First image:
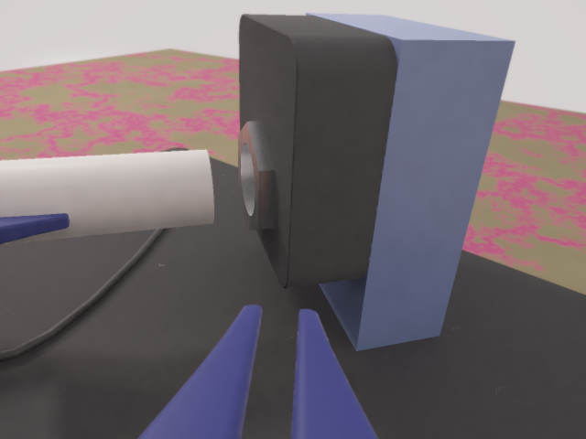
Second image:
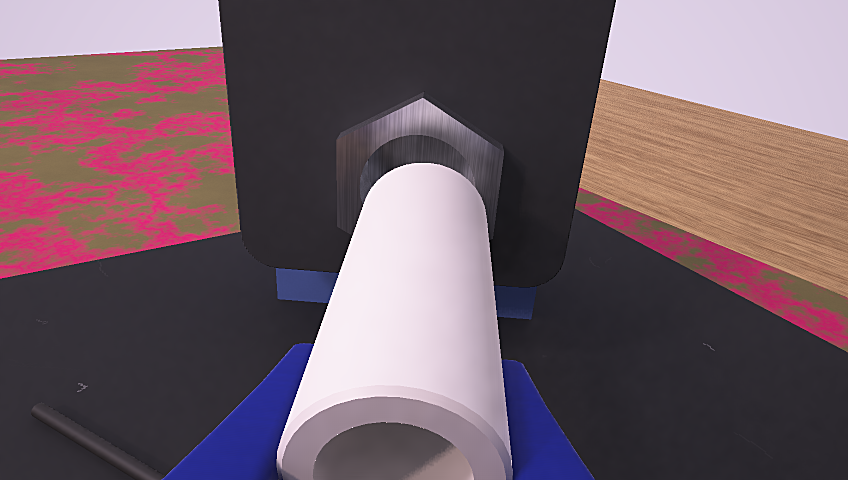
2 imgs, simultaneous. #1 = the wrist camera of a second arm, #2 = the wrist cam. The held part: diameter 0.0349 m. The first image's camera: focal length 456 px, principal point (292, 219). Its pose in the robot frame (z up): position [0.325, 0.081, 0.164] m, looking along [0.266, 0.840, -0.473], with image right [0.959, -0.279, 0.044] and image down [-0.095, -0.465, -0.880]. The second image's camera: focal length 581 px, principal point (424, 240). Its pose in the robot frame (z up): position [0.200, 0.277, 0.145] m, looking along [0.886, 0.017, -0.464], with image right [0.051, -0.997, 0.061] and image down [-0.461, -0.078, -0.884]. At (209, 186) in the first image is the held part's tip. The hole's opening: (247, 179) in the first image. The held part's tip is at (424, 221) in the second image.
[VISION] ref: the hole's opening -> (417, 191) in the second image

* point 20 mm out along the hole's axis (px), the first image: (205, 182)
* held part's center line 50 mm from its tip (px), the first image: (95, 195)
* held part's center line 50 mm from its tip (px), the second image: (411, 328)
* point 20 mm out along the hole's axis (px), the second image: (412, 218)
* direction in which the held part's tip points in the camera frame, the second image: [0.05, -0.46, 0.89]
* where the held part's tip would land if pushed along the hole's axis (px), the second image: (427, 195)
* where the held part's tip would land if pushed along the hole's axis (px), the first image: (248, 183)
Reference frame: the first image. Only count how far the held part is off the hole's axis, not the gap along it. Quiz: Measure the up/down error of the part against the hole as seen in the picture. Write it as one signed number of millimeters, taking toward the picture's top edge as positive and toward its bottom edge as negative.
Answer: -2.3 mm
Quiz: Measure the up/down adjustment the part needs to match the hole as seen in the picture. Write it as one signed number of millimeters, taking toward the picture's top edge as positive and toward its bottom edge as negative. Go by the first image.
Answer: +2.3 mm
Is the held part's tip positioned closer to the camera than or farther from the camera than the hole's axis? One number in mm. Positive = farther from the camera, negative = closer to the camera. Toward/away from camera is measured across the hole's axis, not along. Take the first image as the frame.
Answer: -2.4
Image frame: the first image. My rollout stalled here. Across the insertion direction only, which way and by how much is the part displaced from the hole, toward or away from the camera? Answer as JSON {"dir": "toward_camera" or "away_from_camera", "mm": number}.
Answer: {"dir": "toward_camera", "mm": 2.4}
